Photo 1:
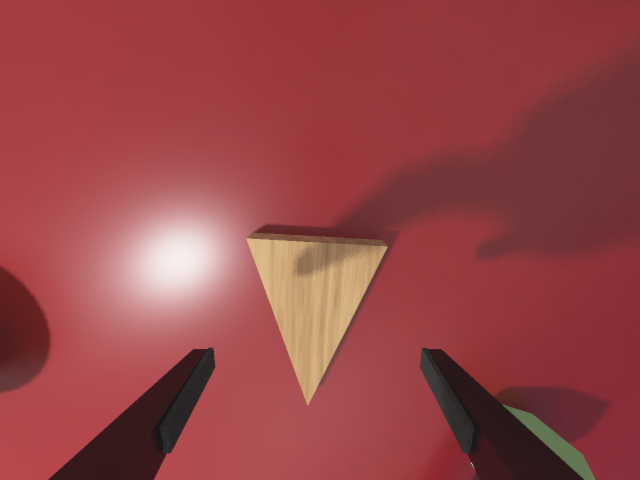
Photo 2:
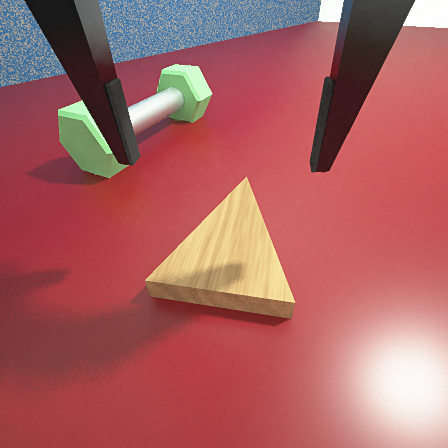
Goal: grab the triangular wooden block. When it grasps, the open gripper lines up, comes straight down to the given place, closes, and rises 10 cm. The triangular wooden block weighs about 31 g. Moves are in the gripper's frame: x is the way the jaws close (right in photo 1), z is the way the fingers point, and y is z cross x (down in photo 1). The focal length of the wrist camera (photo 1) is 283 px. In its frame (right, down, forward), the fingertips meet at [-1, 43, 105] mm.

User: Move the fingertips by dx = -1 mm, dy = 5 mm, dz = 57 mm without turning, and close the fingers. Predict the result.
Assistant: It's held firmly, and lifts cleanly.
